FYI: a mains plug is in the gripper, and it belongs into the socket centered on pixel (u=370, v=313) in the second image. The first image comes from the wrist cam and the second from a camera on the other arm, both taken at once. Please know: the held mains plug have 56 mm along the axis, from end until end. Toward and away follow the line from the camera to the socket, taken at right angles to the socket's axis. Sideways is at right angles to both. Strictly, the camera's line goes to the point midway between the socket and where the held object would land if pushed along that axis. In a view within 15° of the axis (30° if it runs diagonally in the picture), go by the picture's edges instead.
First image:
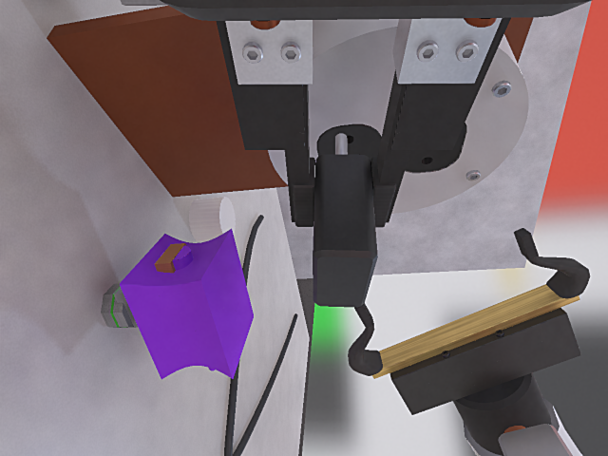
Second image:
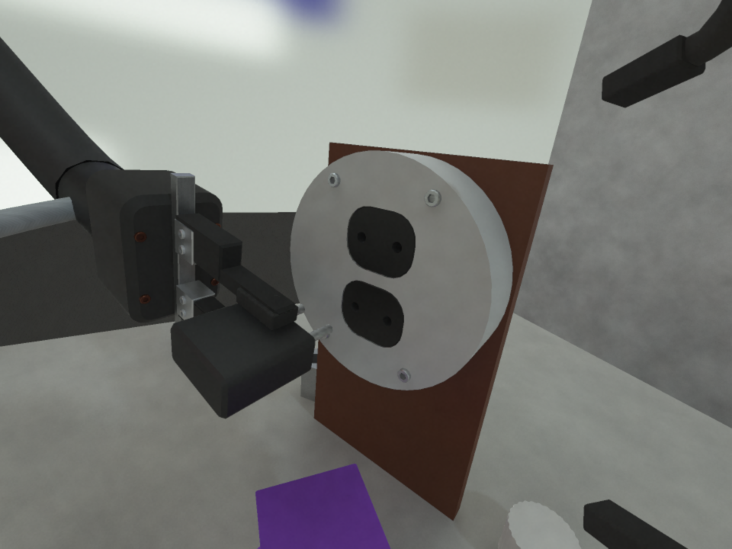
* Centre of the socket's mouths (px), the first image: (350, 154)
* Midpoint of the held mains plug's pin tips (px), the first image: (339, 155)
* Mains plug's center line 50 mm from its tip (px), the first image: (341, 268)
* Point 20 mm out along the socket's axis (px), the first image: (351, 189)
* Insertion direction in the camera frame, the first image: [0.02, -0.85, 0.52]
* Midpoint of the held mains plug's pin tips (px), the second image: (316, 318)
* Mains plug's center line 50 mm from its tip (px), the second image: (211, 363)
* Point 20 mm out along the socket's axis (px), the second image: (342, 328)
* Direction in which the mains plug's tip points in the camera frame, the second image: [0.64, -0.22, 0.74]
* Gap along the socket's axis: 17.0 mm
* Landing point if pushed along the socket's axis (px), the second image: (340, 307)
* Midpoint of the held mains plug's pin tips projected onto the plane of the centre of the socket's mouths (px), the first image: (338, 124)

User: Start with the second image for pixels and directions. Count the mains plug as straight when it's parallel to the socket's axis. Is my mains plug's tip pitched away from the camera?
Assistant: No.

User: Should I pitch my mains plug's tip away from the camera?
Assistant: Yes.

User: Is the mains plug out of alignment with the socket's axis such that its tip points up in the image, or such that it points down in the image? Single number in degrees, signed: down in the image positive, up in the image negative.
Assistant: 1

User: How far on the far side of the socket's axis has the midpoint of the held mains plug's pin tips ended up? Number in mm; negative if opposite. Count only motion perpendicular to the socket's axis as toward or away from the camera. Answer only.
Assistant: 16.6

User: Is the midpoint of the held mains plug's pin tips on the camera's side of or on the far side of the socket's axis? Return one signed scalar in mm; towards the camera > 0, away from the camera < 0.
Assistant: -16.6

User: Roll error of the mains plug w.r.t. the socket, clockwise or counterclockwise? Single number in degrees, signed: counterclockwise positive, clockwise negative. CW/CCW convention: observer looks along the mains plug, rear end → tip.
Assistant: -8

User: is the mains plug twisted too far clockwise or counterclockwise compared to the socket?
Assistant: clockwise

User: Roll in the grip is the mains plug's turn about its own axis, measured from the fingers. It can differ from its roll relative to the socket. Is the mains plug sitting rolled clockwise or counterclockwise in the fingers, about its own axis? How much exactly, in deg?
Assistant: 0 deg

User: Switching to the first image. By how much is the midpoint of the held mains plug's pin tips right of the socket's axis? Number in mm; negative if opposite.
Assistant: -4.4

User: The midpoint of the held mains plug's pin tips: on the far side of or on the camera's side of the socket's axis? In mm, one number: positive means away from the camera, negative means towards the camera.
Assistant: -18.5

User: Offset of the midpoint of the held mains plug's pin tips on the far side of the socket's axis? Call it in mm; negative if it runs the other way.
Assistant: -18.5
